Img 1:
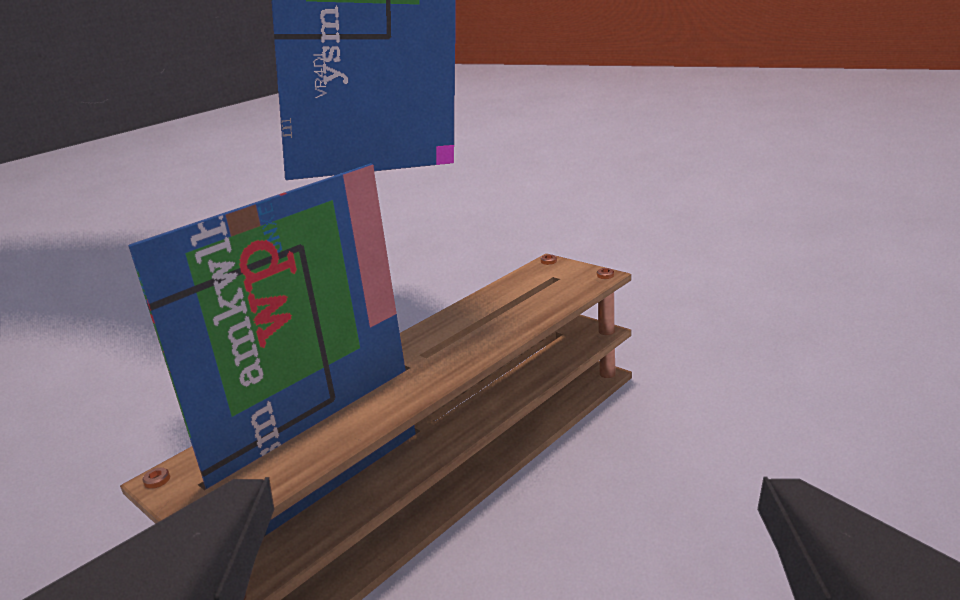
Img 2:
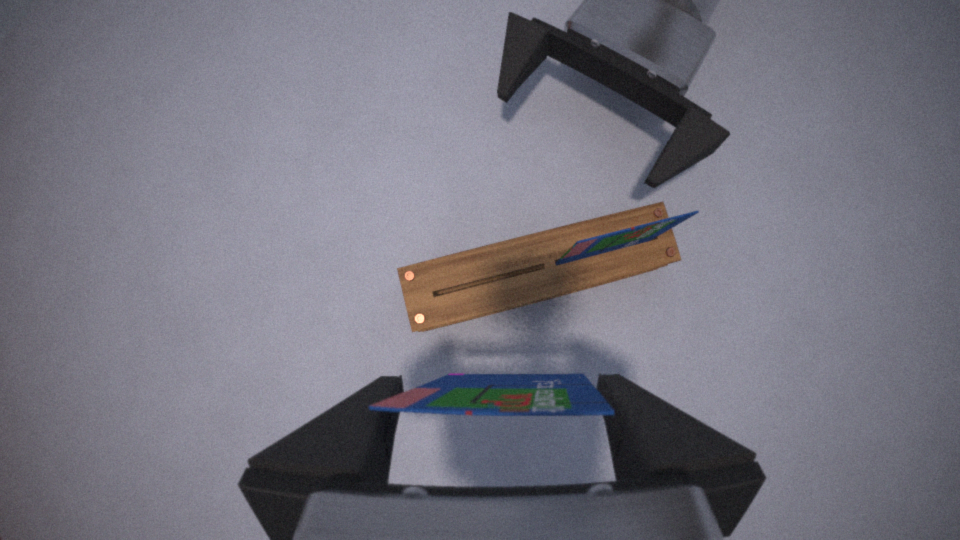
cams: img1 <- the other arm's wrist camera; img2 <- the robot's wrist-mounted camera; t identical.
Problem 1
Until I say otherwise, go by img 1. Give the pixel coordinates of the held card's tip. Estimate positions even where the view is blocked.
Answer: (374, 171)

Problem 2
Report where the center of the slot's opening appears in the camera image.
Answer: (495, 314)

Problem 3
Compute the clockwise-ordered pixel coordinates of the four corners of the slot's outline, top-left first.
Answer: (418, 355), (552, 277), (560, 279), (426, 358)

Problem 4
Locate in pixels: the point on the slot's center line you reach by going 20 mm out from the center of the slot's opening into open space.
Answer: (489, 246)

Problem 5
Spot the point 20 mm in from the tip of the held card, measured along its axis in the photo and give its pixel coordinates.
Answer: (372, 101)

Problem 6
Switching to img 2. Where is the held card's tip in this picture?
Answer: (516, 375)

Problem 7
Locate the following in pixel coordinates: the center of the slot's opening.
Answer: (488, 280)

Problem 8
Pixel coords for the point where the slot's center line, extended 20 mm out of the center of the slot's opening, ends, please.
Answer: (489, 275)

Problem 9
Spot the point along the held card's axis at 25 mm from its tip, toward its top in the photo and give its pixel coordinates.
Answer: (511, 382)

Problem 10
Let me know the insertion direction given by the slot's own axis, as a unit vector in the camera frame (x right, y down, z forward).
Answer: [0.02, 0.13, 0.99]

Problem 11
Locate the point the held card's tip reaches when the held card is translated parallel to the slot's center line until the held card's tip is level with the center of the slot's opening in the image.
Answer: (511, 367)

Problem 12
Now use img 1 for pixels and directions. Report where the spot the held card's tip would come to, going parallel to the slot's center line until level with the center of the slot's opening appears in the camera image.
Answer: (391, 280)

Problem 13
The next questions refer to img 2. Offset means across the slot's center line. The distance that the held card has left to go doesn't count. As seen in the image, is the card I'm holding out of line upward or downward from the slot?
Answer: downward

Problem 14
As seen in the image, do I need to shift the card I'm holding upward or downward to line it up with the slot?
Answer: upward

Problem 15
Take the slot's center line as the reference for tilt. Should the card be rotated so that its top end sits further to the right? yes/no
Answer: yes

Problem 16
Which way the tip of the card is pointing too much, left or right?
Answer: It points too much to the right.

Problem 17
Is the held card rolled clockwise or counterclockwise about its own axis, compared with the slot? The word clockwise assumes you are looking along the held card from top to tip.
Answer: clockwise

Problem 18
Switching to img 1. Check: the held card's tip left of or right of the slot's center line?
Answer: left

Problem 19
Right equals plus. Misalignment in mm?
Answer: -29.0 mm
